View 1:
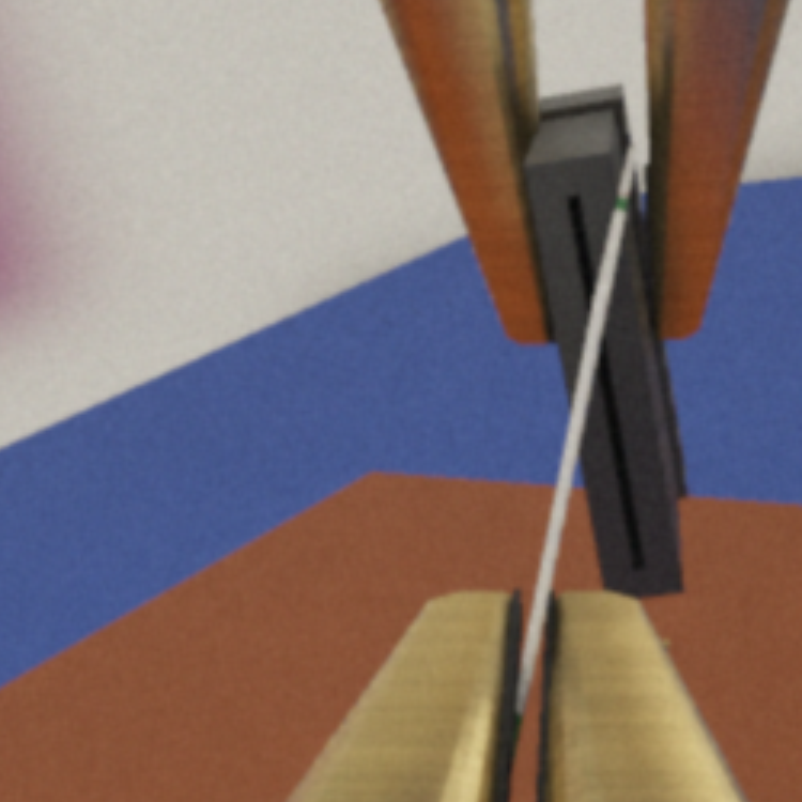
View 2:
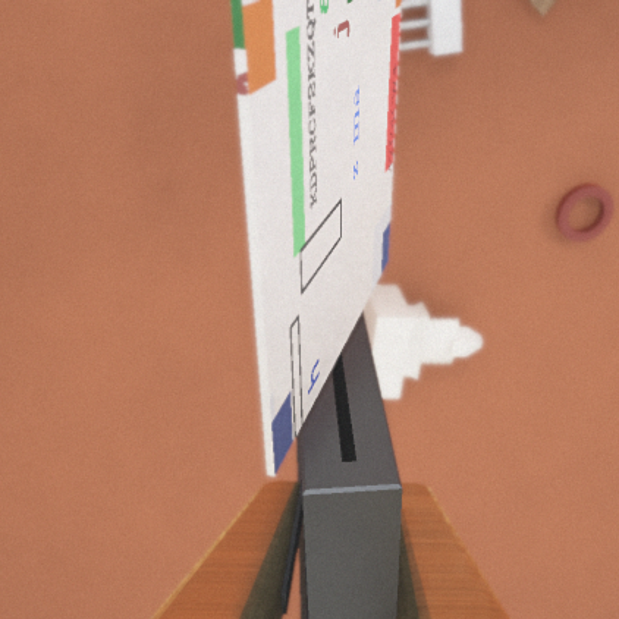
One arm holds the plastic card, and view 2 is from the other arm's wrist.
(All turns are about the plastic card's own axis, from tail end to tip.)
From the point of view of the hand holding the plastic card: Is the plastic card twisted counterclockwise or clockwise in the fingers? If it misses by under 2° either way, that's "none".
Clockwise

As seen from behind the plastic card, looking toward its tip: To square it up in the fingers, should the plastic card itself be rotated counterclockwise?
Yes

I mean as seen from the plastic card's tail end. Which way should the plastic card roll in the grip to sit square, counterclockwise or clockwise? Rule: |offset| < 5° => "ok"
Counterclockwise

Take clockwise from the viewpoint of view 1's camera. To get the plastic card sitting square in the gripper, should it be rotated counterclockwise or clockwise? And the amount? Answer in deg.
Counterclockwise, 12°

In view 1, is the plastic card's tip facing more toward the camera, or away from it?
Away
